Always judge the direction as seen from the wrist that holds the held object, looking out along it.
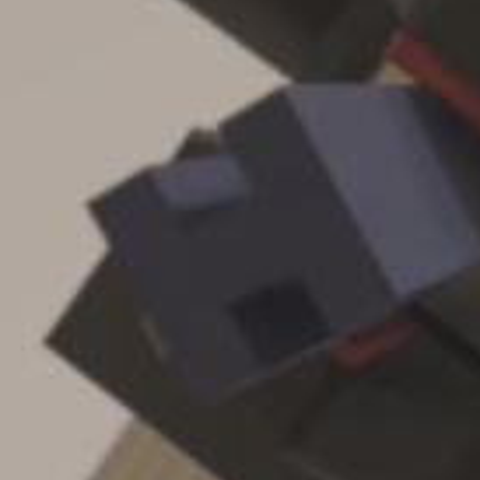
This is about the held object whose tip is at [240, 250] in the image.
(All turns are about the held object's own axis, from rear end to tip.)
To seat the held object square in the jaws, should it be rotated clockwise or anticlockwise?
clockwise
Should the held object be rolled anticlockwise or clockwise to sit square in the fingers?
clockwise
